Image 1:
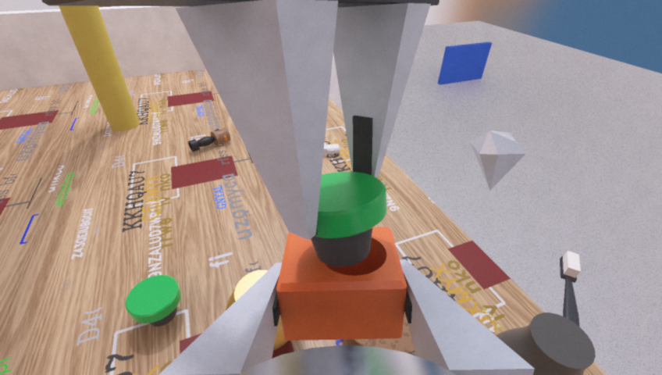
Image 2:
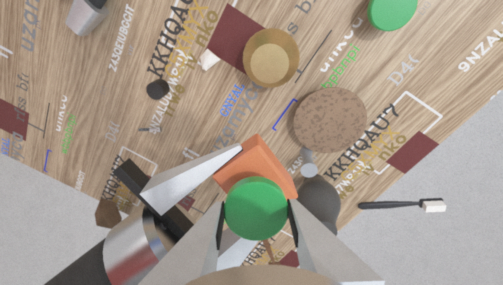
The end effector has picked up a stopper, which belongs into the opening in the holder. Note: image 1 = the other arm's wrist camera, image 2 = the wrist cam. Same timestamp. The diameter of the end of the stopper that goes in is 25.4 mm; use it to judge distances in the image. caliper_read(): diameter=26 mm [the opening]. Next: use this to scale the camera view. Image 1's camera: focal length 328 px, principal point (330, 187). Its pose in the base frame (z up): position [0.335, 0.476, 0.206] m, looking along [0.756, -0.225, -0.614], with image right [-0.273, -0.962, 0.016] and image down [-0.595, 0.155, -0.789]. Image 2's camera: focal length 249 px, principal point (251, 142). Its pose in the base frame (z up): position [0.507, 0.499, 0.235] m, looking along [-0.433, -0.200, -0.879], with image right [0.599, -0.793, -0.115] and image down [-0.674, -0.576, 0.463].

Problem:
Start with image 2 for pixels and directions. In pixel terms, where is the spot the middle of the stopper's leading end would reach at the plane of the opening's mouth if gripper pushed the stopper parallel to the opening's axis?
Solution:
(255, 190)
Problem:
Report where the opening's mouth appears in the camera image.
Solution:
(259, 194)
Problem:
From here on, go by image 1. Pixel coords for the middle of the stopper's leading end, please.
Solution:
(343, 250)
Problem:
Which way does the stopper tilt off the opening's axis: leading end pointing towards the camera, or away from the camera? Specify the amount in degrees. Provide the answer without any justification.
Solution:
Towards, 3°
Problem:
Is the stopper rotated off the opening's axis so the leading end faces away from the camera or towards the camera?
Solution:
Towards
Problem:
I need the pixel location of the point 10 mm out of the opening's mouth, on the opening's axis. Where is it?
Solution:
(353, 232)
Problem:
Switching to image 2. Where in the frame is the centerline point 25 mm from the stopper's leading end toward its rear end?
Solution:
(256, 211)
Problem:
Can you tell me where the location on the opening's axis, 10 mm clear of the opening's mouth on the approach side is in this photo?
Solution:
(260, 203)
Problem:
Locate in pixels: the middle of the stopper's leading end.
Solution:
(255, 192)
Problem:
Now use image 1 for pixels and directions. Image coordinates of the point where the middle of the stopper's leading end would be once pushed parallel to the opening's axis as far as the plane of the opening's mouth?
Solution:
(343, 253)
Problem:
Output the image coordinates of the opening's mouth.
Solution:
(353, 252)
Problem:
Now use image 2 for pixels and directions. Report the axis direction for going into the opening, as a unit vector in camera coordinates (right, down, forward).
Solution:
[0.00, -0.32, 0.95]
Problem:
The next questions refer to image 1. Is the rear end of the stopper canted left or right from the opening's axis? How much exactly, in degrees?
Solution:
Left, 4°
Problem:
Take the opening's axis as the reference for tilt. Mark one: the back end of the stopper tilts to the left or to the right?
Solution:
left
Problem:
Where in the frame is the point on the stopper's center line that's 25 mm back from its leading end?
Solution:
(336, 192)
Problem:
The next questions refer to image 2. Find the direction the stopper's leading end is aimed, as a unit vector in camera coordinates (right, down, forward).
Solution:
[0.00, -0.23, 0.97]
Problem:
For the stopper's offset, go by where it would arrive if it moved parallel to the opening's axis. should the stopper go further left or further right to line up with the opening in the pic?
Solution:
further right
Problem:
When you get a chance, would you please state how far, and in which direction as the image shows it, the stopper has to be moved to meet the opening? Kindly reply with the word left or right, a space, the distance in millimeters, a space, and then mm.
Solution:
right 2.7 mm
